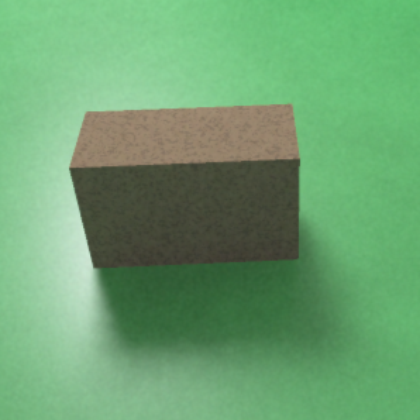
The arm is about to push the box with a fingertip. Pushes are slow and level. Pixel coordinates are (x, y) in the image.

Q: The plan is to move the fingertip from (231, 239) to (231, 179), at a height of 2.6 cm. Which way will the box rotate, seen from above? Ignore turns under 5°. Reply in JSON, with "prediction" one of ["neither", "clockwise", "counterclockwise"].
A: {"prediction": "counterclockwise"}
